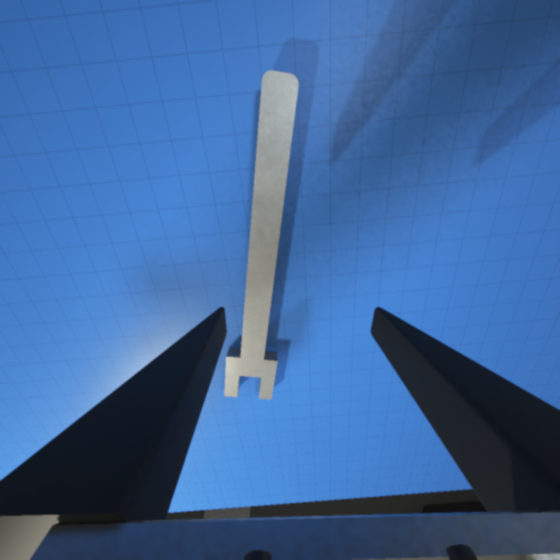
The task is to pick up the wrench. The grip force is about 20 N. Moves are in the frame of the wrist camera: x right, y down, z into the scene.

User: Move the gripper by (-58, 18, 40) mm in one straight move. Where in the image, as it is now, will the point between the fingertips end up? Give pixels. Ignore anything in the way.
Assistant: (217, 334)

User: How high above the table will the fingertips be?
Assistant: 31 mm

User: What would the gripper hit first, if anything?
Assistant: Nothing
